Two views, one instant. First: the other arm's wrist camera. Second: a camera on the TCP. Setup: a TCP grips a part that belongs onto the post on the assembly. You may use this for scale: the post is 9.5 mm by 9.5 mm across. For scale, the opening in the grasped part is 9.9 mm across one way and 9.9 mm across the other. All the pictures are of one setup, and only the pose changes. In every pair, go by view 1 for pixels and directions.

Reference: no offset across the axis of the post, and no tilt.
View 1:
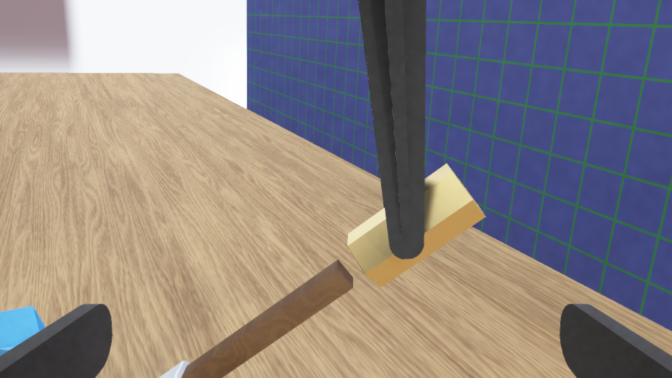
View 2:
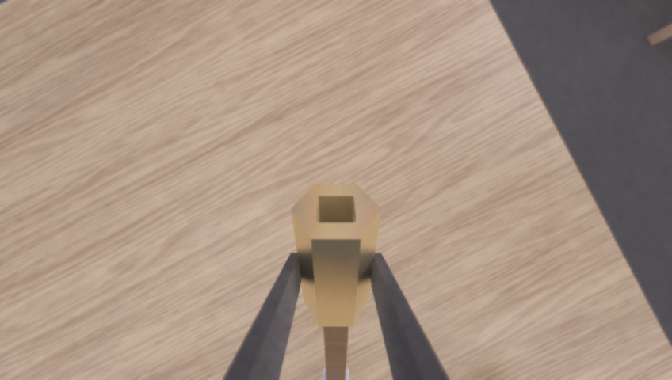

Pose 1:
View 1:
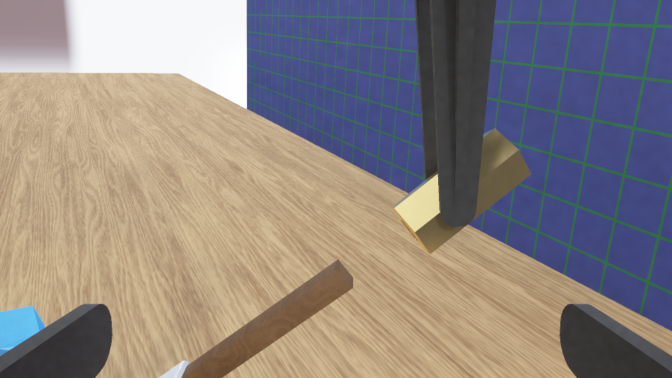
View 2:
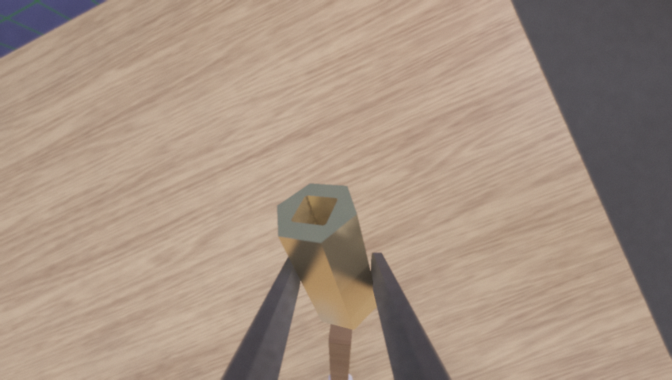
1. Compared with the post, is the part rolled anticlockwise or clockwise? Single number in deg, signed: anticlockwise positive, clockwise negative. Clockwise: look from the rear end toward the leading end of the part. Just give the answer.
-12.8

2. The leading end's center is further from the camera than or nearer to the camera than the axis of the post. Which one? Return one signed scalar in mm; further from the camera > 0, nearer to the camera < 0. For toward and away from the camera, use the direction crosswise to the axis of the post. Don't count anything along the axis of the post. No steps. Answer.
-1.9

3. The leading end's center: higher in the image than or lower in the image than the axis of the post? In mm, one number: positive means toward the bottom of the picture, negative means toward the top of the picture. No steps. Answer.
0.5
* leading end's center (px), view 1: [409, 230]
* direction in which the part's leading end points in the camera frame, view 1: [-0.78, 0.62, 0.00]

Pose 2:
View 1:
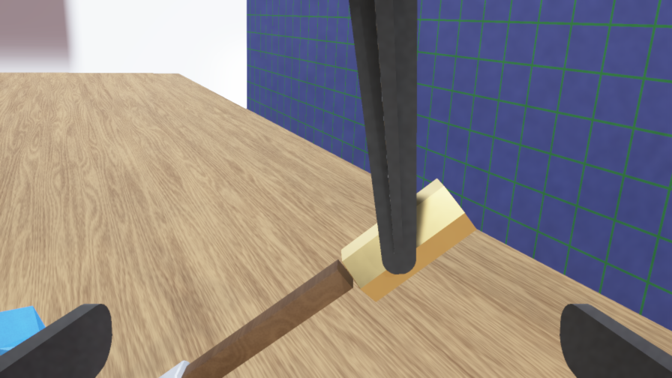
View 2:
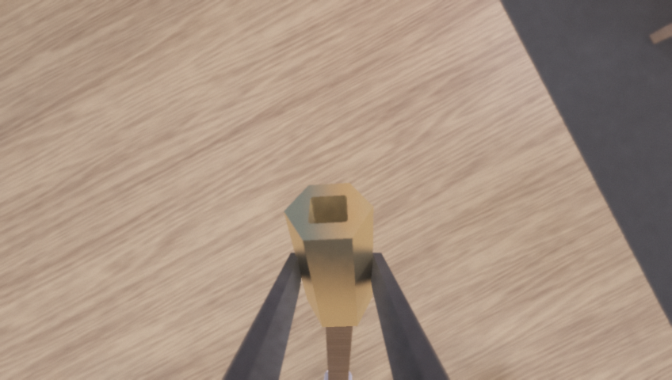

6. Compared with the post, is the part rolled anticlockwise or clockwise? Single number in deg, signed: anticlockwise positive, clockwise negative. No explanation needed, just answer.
0.0

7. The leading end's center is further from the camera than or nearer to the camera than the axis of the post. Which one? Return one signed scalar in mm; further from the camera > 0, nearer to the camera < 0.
1.0

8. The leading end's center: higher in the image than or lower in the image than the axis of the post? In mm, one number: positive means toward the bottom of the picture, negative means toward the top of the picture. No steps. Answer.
3.3
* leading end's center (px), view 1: [357, 275]
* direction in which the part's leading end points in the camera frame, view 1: [-0.79, 0.60, 0.13]

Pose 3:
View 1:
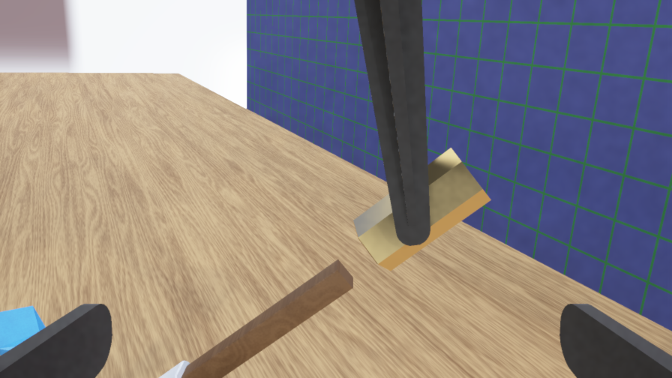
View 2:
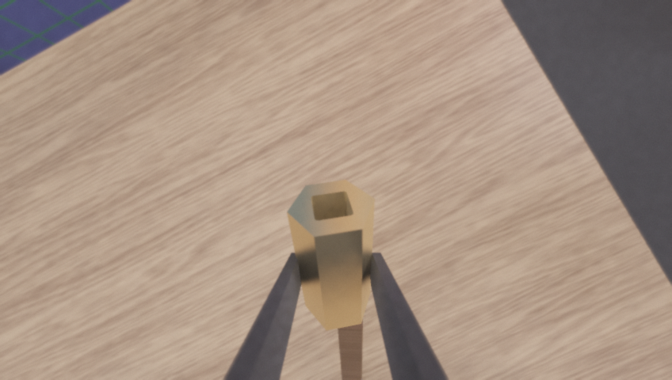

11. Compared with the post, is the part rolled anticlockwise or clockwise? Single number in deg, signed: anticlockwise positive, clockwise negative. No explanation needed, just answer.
14.6

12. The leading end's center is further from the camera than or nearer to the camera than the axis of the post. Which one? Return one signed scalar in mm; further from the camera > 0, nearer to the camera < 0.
3.4

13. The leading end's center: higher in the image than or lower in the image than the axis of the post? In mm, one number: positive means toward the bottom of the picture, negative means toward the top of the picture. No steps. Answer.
-2.8
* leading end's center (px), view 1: [371, 246]
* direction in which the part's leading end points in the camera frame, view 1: [-0.78, 0.59, 0.21]
